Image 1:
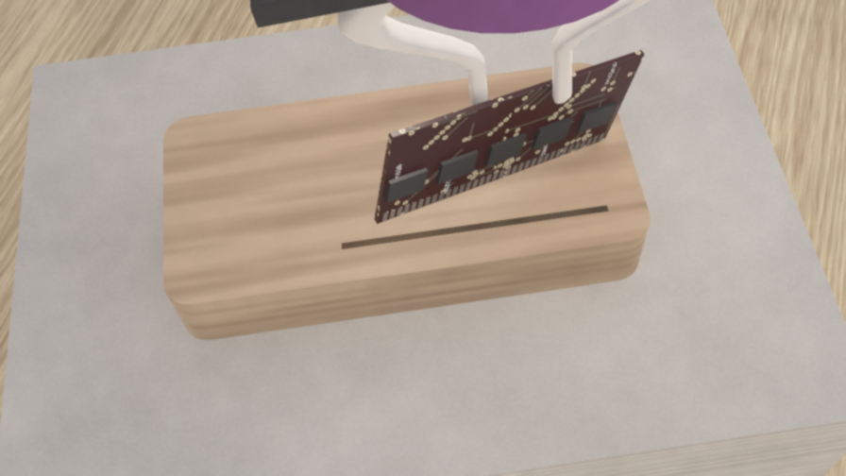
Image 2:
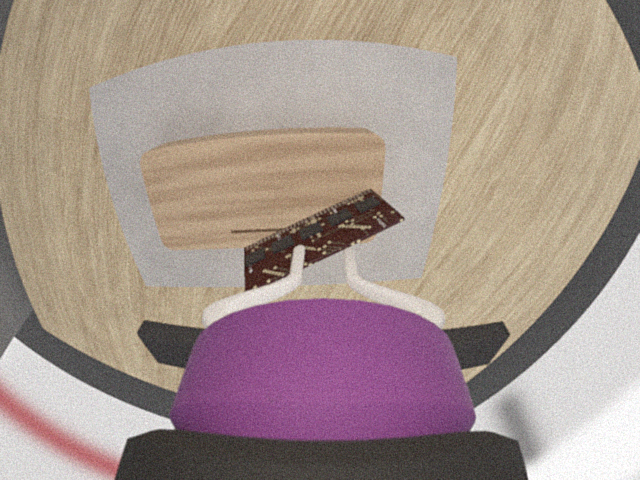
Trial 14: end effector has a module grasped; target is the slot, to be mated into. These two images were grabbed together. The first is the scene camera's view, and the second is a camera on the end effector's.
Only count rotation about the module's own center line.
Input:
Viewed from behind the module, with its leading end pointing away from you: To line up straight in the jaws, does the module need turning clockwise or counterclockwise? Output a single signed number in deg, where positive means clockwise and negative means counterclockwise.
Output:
+21

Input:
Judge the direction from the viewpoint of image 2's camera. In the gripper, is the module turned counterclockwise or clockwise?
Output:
counterclockwise

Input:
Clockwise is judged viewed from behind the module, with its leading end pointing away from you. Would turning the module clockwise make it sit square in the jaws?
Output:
yes

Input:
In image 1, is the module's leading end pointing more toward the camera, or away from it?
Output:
away

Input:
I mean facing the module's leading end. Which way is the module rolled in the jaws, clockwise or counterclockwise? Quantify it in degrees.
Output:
21° clockwise
